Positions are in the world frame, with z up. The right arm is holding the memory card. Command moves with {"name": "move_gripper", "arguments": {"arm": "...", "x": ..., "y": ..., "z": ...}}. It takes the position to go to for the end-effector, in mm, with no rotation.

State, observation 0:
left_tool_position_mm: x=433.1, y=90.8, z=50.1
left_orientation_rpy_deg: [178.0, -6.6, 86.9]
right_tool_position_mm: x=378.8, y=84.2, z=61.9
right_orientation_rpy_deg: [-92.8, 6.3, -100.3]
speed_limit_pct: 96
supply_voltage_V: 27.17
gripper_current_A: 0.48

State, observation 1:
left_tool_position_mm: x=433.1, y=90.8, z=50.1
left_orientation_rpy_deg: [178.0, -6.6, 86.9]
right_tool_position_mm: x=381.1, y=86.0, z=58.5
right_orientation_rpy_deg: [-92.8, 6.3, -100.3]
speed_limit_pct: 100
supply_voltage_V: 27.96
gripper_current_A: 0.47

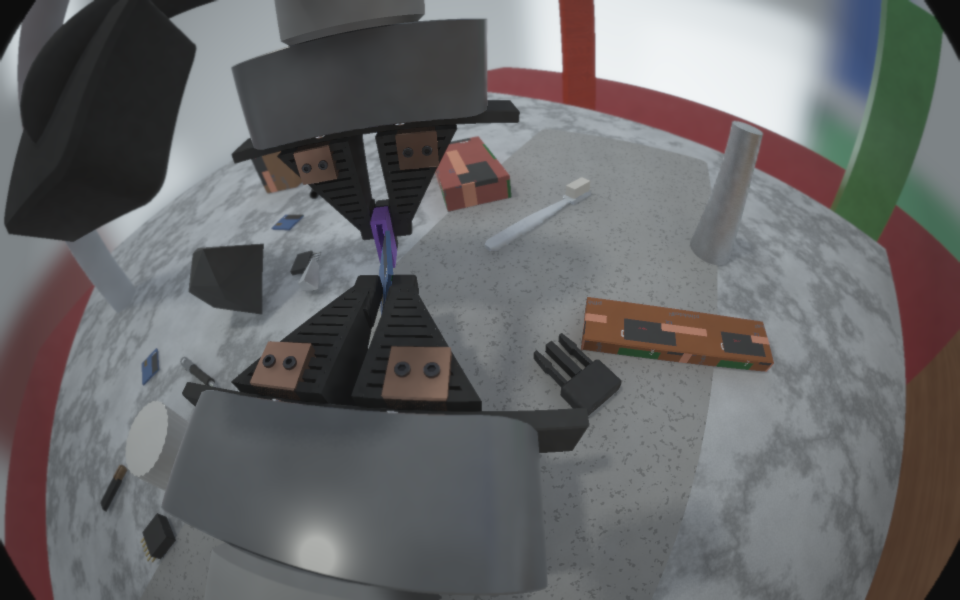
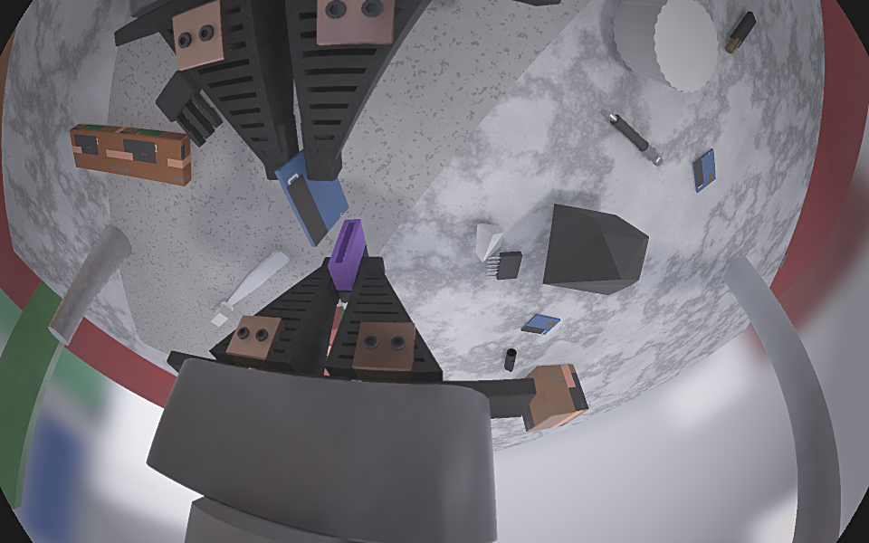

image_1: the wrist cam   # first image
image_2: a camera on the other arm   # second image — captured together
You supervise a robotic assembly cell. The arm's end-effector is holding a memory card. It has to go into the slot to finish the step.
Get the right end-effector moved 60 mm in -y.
{"name": "move_gripper", "arguments": {"arm": "right", "x": 381.1, "y": 26.0, "z": 58.5}}
